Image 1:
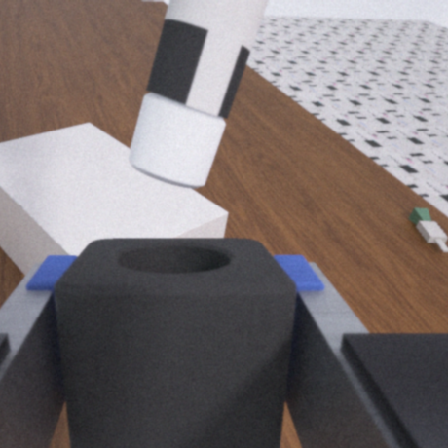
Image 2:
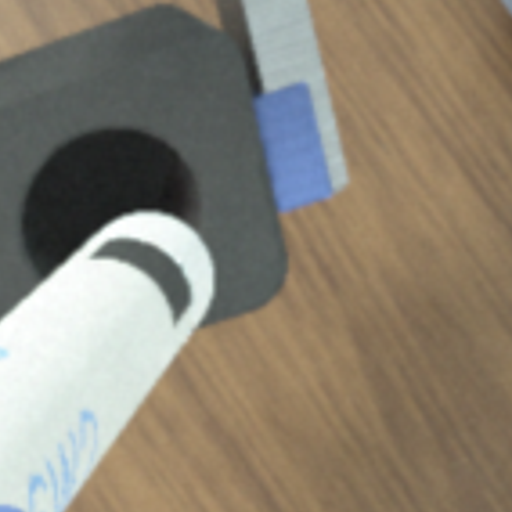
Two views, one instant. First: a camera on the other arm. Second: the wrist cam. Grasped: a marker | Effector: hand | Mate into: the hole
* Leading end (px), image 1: [165, 175]
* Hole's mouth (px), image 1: [173, 255]
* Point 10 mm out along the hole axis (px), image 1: [173, 204]
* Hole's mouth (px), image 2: [111, 220]
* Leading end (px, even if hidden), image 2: [147, 278]
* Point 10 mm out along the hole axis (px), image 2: [120, 237]
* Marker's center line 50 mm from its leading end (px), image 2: [34, 405]
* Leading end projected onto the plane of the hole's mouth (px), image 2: [133, 251]
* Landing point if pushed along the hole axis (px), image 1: [165, 250]
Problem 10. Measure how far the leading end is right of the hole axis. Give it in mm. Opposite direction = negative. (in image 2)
+3
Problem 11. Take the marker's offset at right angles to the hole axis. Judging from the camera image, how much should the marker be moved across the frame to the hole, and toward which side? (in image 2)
3 mm toward the left
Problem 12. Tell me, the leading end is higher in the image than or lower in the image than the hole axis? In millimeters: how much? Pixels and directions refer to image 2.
Lower, 4 mm
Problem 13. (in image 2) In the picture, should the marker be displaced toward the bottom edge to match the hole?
No
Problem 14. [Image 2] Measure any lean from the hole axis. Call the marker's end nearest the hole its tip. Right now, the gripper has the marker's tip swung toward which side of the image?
Right
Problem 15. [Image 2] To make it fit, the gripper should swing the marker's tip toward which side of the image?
Left
